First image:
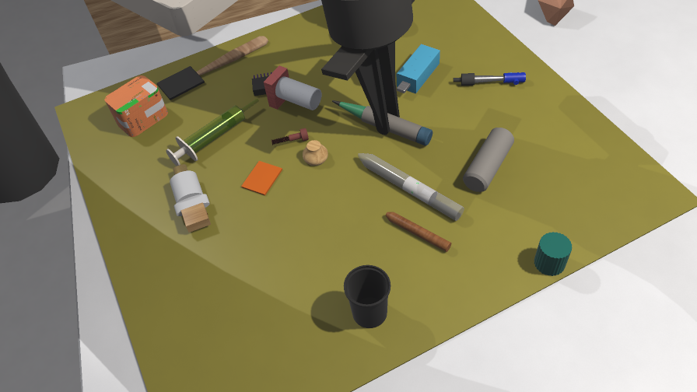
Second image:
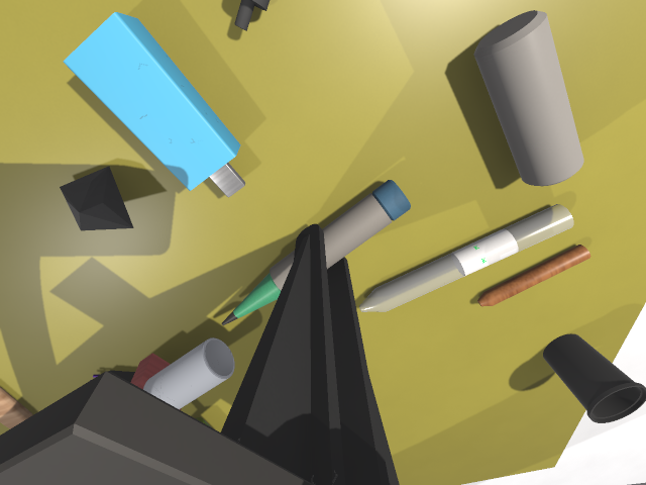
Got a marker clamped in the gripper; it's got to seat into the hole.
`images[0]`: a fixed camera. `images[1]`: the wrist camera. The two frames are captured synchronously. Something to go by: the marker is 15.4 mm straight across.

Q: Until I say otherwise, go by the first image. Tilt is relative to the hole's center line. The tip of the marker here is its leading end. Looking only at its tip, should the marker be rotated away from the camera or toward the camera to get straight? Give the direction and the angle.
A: Away from the camera, 2°
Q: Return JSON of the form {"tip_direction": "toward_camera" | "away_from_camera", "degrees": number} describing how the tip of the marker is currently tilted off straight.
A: {"tip_direction": "toward_camera", "degrees": 2}
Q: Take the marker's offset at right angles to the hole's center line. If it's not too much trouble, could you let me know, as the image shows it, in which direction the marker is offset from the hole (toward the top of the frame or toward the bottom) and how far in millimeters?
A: Toward the top of the frame, 4 mm
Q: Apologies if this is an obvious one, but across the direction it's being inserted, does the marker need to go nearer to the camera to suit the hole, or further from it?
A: nearer
